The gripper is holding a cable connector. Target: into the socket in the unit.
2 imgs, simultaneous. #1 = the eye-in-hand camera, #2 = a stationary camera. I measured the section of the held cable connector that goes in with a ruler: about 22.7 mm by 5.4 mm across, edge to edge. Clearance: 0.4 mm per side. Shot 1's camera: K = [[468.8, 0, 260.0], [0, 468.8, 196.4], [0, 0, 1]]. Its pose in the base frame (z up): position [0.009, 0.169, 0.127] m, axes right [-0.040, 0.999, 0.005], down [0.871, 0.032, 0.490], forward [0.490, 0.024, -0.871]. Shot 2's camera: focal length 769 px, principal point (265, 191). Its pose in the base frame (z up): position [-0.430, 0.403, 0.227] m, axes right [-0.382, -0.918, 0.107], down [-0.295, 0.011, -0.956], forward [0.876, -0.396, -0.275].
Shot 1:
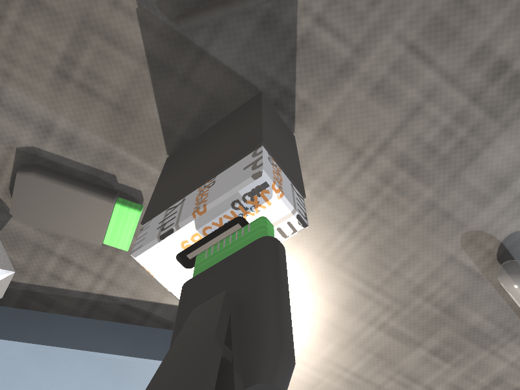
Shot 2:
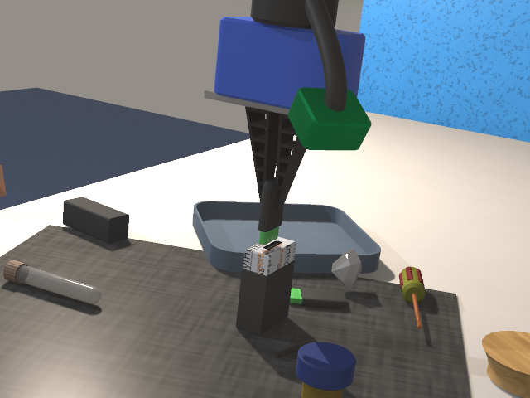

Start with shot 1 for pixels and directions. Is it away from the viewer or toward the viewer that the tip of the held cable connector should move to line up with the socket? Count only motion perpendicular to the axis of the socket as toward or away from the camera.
away
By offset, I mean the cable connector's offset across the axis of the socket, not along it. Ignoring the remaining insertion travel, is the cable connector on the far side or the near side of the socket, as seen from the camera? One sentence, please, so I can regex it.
It is on the near side.
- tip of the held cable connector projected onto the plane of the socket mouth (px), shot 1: (235, 231)
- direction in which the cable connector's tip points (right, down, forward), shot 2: [-0.10, 0.96, 0.26]
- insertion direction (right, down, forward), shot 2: [-0.11, 0.96, 0.27]
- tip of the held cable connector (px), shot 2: (268, 240)
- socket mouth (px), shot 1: (213, 243)
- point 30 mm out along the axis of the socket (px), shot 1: (201, 323)
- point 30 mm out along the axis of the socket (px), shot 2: (277, 208)
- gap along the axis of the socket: 5.1 mm
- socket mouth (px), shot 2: (272, 245)
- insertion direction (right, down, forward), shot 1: [-0.01, -0.49, 0.87]
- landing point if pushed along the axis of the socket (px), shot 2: (267, 247)
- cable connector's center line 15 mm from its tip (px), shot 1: (231, 280)
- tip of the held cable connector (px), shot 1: (234, 242)
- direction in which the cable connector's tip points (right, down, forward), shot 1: [-0.01, -0.50, 0.86]
